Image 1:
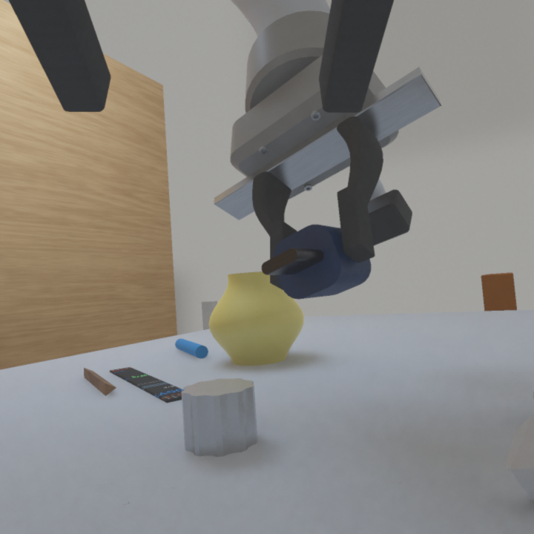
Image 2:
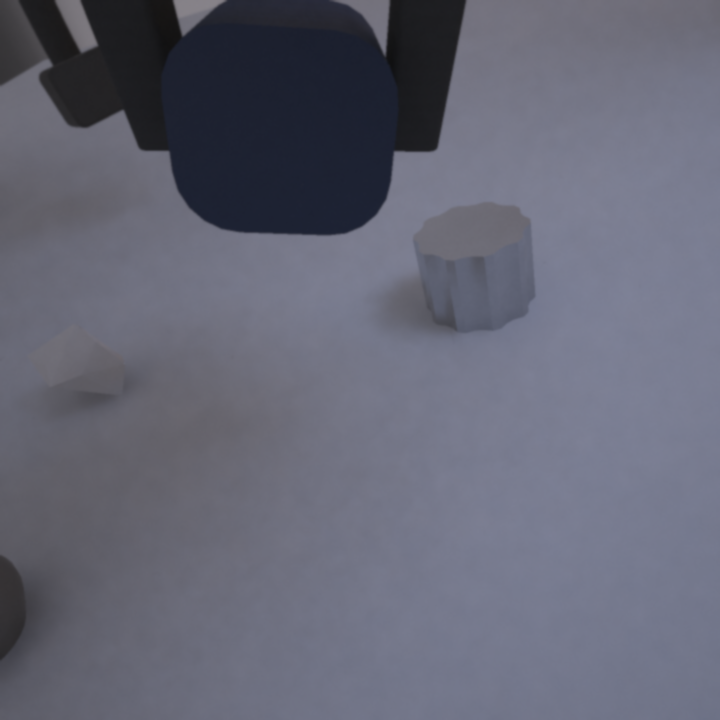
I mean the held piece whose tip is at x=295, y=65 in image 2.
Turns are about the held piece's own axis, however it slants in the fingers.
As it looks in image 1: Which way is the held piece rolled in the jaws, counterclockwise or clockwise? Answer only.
Counterclockwise
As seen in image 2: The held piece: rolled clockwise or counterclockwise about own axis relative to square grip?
Clockwise
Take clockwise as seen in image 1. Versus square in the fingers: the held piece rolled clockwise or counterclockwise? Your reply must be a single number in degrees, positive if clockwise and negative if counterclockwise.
-3
